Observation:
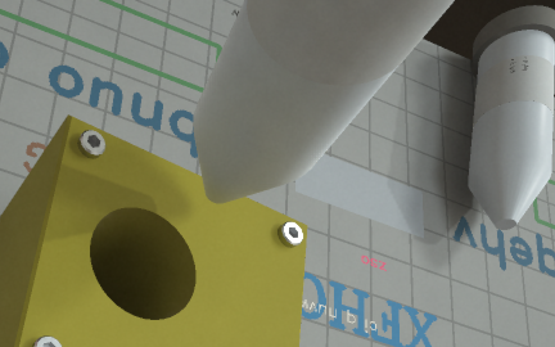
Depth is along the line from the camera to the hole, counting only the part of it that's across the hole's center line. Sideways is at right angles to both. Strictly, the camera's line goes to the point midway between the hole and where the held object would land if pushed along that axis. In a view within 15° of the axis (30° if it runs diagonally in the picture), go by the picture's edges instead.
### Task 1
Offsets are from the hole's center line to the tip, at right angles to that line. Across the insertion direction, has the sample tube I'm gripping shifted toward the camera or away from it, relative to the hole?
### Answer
It has shifted away from the camera.
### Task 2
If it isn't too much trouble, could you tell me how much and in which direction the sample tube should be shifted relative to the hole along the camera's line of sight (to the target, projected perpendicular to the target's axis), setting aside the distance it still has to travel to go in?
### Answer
17.9 mm toward the camera
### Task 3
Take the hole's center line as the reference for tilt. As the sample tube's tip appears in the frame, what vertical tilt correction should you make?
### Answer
Tip tilted up
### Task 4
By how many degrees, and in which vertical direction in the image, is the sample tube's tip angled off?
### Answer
11° down
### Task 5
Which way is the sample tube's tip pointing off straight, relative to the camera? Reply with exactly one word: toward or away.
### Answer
away
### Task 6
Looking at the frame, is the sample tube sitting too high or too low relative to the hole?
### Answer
Too high
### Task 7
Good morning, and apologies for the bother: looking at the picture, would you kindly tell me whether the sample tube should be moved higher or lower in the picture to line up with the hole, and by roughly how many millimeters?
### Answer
Lower, by 1.7 mm
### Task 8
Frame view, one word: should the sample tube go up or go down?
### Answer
down
